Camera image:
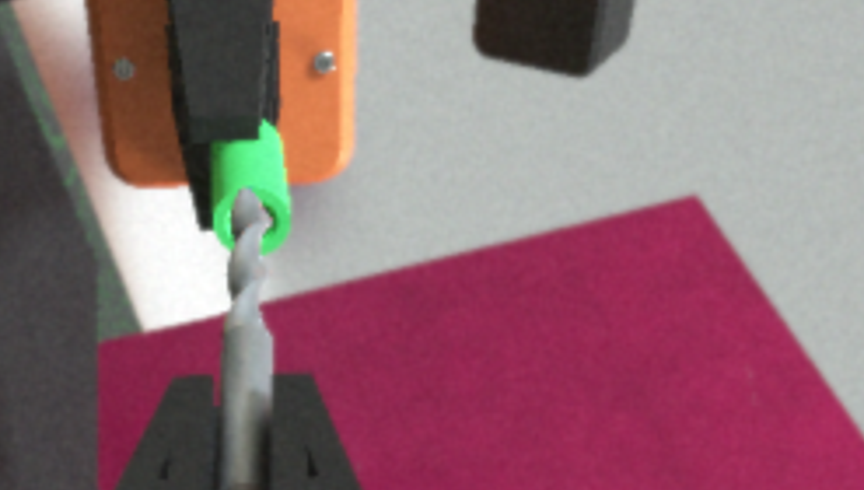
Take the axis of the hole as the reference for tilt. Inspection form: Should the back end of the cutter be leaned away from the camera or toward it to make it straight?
The back end should be leaned 2° away from the camera.
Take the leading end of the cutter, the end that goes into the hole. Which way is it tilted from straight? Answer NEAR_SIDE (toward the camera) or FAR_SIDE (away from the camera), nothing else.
FAR_SIDE
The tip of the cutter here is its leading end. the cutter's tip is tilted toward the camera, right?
no
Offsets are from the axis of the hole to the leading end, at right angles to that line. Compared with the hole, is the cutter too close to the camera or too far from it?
Too close
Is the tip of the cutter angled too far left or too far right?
Too far right
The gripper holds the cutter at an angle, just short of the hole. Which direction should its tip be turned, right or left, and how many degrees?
Left, 3 degrees
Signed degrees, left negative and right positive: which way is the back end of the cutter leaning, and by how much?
-3°
